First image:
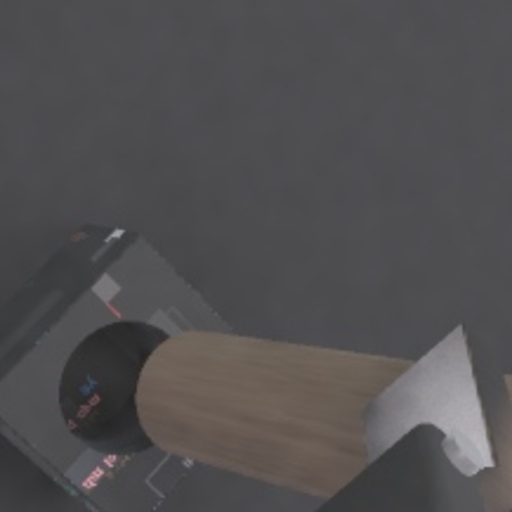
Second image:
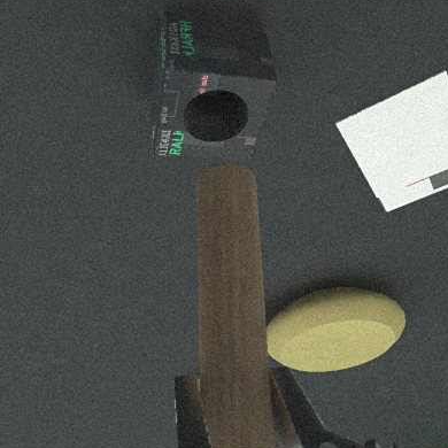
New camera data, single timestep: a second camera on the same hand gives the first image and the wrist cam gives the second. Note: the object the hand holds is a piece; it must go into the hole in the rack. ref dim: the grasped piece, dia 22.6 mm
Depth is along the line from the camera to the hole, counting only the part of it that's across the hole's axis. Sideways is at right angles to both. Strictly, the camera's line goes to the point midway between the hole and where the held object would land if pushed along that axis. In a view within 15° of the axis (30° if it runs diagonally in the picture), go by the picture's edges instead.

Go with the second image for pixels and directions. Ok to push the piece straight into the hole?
No. Swing the piece's back end 4.4° right and 5.1° to the near side, pivoting on its leading end. Shift the piece 4 mm to the near side. Then guide it straight in.
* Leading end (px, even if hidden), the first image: [190, 392]
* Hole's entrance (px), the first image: [126, 388]
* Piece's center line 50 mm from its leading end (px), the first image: [349, 426]
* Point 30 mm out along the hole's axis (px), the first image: [183, 413]
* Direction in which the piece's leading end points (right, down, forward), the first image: [-0.64, -0.01, 0.77]
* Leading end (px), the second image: [226, 179]
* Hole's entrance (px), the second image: [215, 117]
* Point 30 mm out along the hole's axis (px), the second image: [223, 172]
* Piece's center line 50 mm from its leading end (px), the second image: [231, 298]
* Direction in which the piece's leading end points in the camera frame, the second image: [-0.03, -0.90, 0.43]
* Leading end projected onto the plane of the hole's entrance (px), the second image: [218, 124]
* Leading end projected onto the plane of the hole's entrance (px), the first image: [131, 368]
